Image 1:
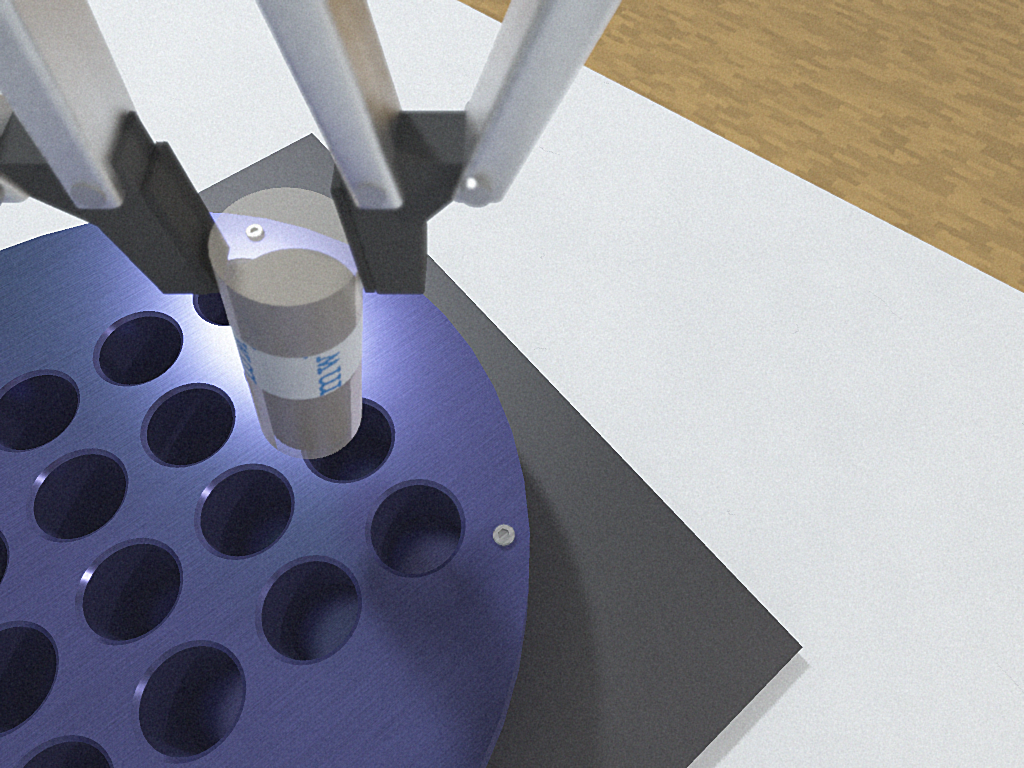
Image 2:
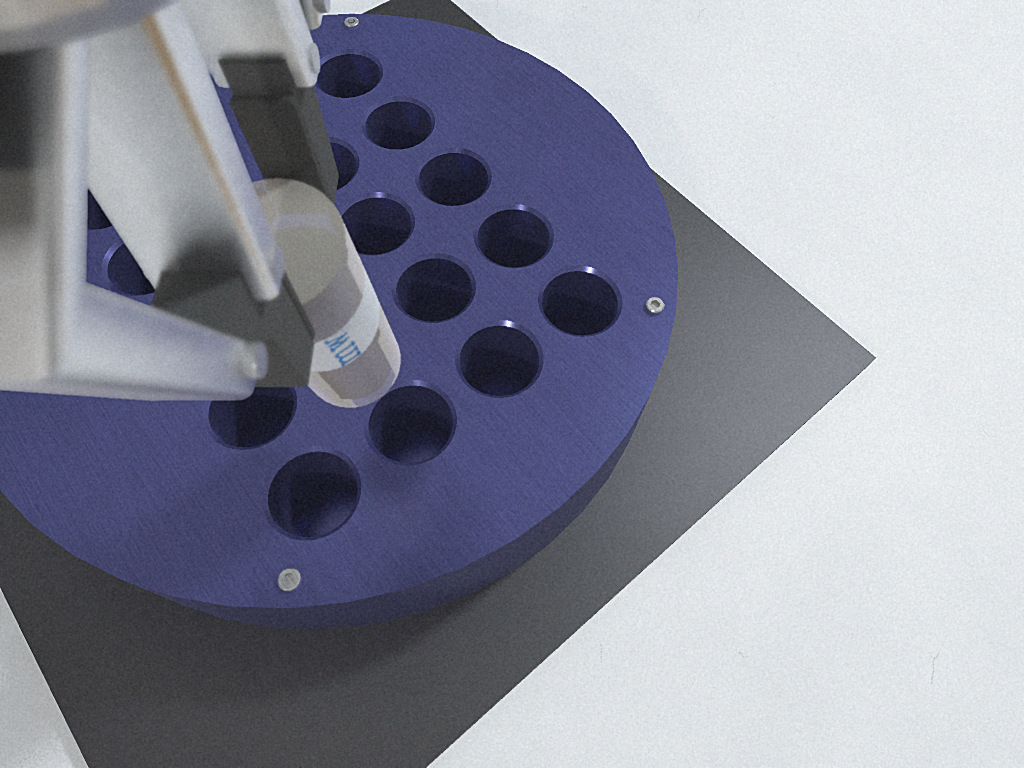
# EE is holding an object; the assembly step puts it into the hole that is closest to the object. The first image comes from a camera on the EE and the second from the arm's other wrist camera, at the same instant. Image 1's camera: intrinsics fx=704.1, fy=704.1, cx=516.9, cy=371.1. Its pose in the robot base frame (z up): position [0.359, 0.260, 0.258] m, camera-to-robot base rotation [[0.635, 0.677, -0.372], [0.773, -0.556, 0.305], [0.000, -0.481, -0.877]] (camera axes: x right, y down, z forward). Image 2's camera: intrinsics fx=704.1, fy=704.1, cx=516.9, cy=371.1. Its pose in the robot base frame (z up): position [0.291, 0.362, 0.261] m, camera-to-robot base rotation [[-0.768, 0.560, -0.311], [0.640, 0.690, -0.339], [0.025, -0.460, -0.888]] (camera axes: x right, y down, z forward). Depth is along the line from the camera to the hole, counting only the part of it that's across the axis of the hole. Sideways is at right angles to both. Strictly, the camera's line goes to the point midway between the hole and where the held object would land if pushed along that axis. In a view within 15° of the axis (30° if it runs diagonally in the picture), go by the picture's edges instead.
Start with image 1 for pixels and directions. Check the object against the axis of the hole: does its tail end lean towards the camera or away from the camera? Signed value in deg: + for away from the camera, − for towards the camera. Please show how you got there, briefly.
Leading end at (311, 414)
50 mm back along its center line: (296, 308)
If it were straight, that would be at (245, 305)
The difference has a component of 22.0 px towards the camera
At about 4.1 px/mm, that's 22.0 / 4.1 = 5.4 mm
Its tail end leans asin(5.4 / 50) = 6° that way, so its leading end points away from the camera
Answer: -6
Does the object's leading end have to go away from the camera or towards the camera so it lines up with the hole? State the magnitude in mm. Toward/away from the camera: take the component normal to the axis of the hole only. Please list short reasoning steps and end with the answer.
Image 1: leading end at (311, 414), hole at (348, 438)
Image 2: leading end at (353, 362), hole at (410, 421)
Let g be the gap along the axis, d the offset away from image 1's camera, and s the offset to the right in image 1
s ≈ -5.5 mm
In image 1 it looks 10.0 mm out along the axis: 0.45 g + 0.89 d + 0.02 s = 10.0
In image 2 it looks -10.3 mm across the axis (right is positive): 0.97 d + 0.26 s = -10.3
Solving: g = 40.6 mm, d = -9.1 mm
Answer: 9.1 mm away
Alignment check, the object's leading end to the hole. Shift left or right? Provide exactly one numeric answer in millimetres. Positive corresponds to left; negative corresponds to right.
-5.5
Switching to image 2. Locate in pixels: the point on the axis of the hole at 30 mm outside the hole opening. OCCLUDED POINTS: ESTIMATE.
(398, 379)
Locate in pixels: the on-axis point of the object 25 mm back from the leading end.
(332, 331)
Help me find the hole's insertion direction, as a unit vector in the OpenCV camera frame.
[-0.02, 0.46, 0.89]
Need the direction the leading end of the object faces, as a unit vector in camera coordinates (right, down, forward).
[-0.02, 0.28, 0.96]
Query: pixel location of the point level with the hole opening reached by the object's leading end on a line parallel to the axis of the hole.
(376, 422)
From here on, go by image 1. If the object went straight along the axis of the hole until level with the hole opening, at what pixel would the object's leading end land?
(345, 470)
